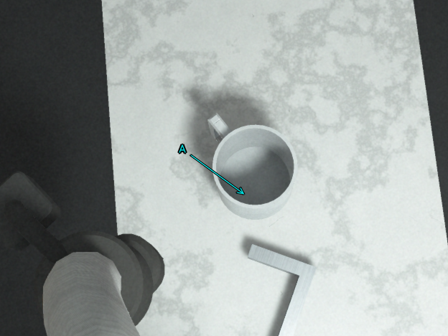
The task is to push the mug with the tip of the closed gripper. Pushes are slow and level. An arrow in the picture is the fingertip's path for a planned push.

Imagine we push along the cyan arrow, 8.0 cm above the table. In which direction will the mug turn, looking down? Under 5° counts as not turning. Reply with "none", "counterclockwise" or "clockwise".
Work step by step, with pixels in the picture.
The push goes from (190, 155) to (243, 193).
In the picture, it goes mostly right.
The center of mass is at (251, 171). Projected to the push's height, it's at (251, 165).
The push's line passes below the center of mass.
Pushing right, below the center of mass, turns it counterclockwise.
Answer: counterclockwise
